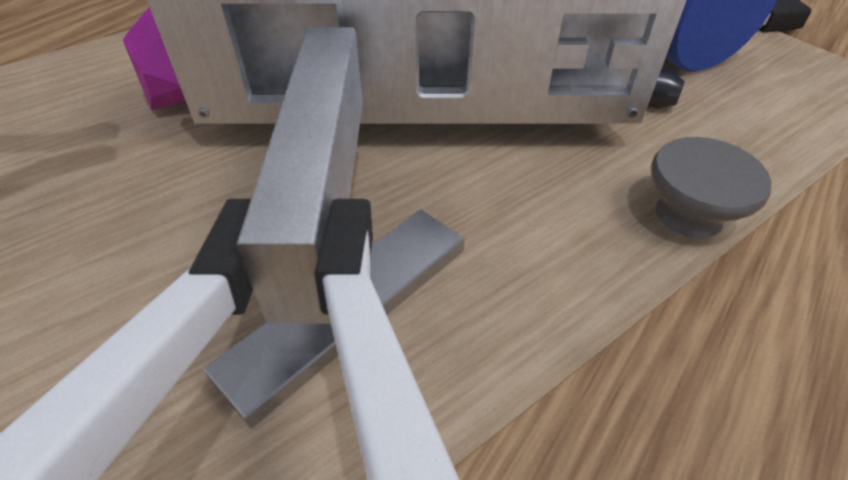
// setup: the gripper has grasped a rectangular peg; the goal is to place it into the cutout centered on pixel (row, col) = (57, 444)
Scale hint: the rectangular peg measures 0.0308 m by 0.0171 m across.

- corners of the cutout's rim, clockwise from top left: (418, 13), (472, 13), (466, 95), (418, 95)

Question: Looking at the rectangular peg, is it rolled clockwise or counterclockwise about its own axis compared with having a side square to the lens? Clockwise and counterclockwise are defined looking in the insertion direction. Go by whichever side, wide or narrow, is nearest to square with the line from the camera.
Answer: counterclockwise

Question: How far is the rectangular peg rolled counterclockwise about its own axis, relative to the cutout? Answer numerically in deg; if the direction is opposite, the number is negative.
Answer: 0

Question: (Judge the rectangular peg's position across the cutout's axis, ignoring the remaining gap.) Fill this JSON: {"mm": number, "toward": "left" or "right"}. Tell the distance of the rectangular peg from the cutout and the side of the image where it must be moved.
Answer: {"mm": 39, "toward": "right"}
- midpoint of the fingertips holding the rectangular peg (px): (301, 220)
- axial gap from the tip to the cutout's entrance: 7 mm

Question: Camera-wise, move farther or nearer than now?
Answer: Nearer
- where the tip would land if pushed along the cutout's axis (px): (338, 58)
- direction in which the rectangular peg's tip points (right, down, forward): [0.00, -0.74, 0.68]
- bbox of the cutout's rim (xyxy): [418, 13, 472, 95]
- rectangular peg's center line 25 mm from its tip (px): (327, 107)
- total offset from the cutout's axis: 40 mm
